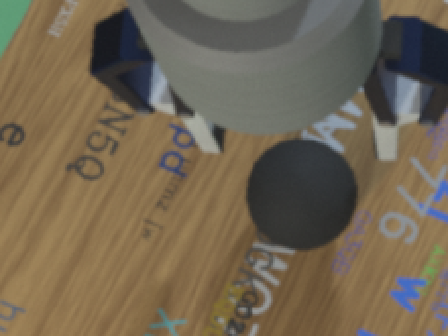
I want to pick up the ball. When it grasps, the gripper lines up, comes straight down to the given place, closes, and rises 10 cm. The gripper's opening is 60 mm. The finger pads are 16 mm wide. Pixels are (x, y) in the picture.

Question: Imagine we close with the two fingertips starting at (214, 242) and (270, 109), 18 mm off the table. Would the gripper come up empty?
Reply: Yes.
